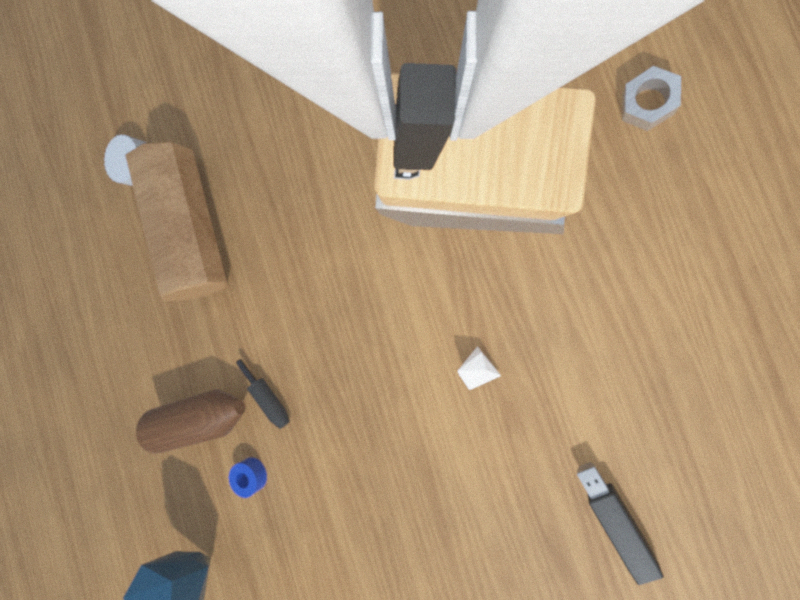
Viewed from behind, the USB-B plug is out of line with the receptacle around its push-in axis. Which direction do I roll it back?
Clockwise
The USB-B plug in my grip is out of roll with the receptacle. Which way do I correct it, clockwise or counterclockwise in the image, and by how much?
Clockwise, by 4.3°.
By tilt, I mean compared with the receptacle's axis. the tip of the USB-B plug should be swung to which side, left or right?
right
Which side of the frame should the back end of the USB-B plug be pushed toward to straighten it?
Left
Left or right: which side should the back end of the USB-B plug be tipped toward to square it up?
Left
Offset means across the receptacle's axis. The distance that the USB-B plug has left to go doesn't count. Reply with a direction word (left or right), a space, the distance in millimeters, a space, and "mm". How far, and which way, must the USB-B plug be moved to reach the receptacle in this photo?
left 1.0 mm
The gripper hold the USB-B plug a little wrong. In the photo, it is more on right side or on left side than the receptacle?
Right side
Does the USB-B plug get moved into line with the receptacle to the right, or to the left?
left
